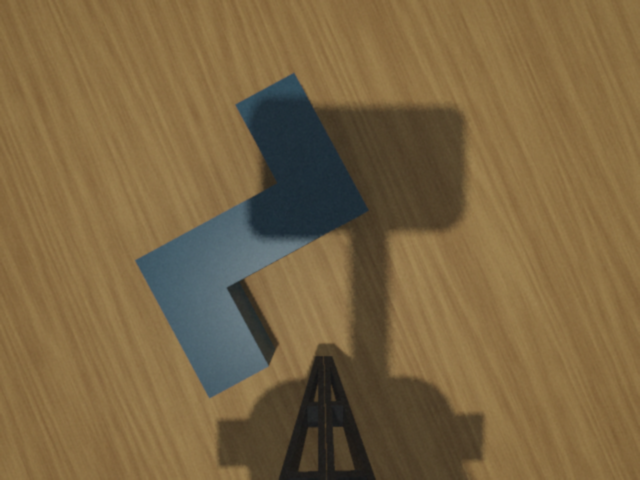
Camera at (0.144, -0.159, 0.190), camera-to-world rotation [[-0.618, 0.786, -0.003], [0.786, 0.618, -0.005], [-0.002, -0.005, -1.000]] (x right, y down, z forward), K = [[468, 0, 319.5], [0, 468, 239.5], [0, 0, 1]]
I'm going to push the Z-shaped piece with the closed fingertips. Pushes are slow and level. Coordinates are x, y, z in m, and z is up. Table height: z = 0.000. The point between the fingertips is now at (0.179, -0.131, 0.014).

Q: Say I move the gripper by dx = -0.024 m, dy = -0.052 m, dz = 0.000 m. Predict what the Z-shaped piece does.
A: It slides along with almost no turn.
